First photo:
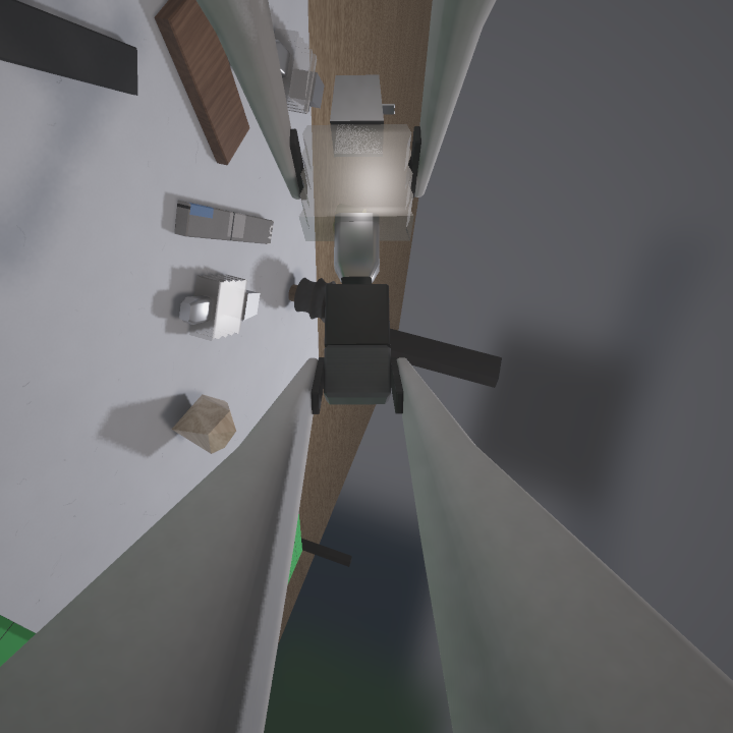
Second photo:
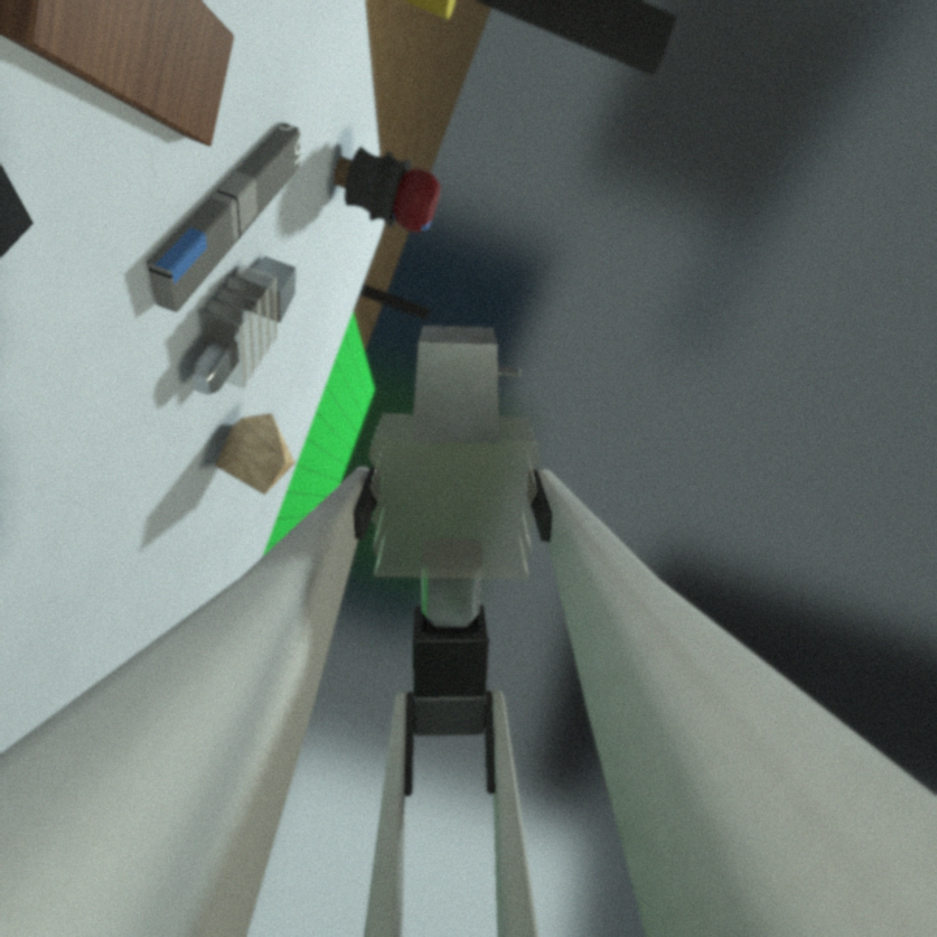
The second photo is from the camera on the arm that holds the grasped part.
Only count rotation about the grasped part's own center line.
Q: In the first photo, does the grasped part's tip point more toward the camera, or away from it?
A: Toward
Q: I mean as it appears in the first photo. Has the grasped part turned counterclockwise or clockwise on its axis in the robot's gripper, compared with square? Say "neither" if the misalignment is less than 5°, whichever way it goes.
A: neither
